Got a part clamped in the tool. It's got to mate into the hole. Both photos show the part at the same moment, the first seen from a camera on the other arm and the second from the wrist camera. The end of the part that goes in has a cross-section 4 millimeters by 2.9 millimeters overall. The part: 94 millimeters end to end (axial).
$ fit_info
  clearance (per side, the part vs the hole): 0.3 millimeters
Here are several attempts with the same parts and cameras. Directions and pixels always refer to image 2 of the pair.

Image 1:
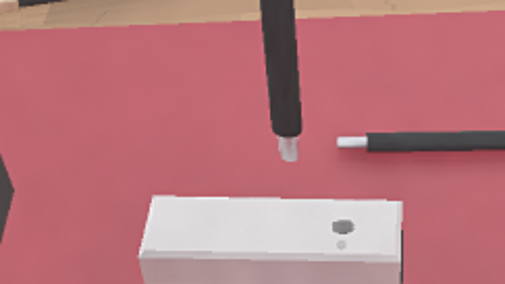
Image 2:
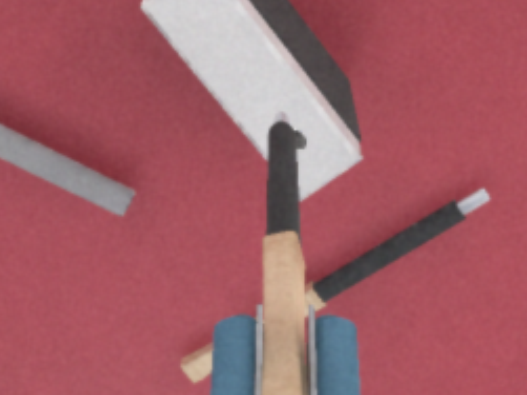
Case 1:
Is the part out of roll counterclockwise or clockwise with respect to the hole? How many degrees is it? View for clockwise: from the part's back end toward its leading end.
clockwise, 24°

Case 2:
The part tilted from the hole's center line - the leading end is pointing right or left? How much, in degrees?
0°
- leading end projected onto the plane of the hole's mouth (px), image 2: [281, 90]
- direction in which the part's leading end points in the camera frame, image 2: [-0.04, -0.41, 0.91]
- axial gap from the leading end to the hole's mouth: 16 mm

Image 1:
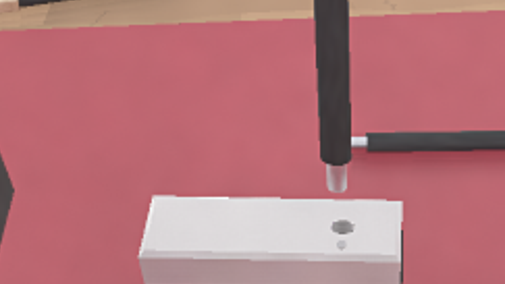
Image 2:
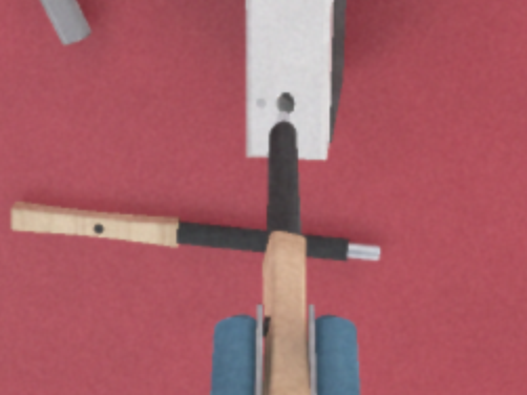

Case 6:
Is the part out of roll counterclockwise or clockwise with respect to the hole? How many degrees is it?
clockwise, 13°

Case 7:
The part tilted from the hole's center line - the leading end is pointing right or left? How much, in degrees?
left, 6°
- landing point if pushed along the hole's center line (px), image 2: [288, 99]
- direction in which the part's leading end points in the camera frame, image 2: [-0.04, -0.41, 0.91]
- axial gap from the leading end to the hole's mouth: 11 mm

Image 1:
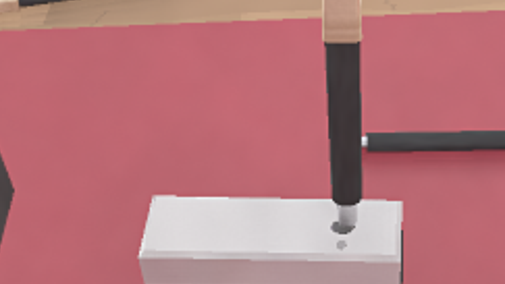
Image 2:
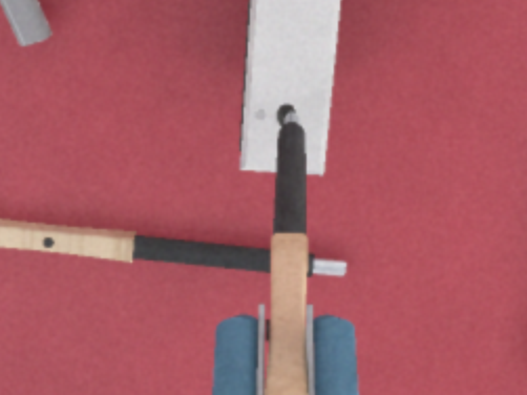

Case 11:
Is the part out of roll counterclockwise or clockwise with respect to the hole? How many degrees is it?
counterclockwise, 4°

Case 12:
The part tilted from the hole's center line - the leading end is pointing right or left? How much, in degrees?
right, 1°
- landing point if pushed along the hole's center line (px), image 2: [292, 121]
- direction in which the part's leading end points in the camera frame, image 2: [-0.02, -0.40, 0.91]
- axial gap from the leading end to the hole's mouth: 0 mm

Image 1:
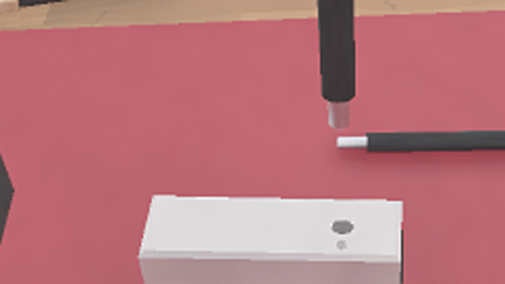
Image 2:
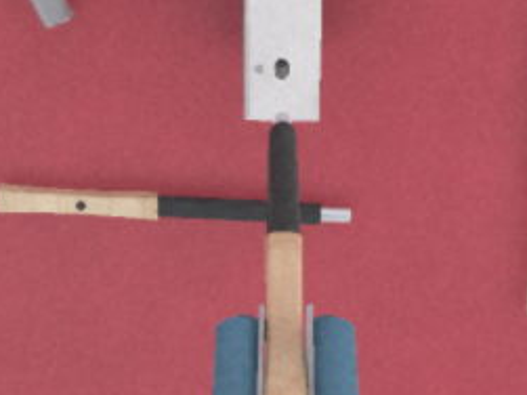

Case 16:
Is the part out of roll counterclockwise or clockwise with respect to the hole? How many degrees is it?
0°

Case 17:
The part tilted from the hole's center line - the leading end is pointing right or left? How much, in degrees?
0°
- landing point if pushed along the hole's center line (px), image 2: [281, 69]
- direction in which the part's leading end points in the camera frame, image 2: [-0.04, -0.41, 0.91]
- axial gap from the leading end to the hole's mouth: 29 mm

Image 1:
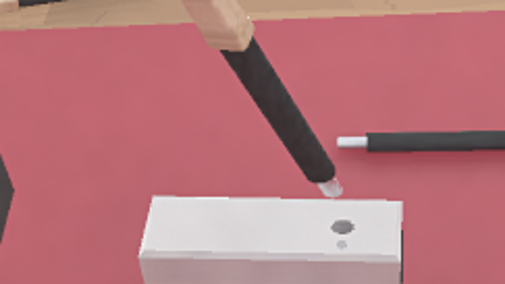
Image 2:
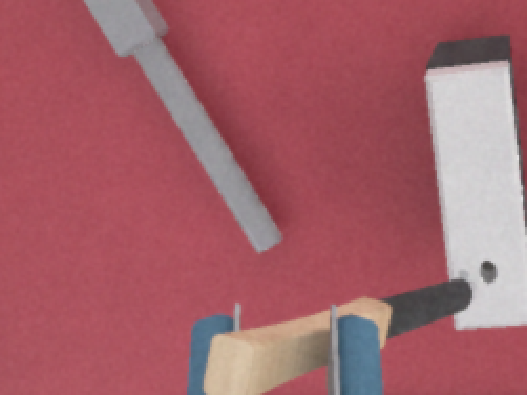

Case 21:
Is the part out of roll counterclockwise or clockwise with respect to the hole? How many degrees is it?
clockwise, 16°

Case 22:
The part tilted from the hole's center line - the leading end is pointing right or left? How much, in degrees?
right, 15°
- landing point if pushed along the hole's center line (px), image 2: [472, 267]
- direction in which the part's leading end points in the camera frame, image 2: [0.39, 0.01, 0.92]
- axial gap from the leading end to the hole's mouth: 14 mm
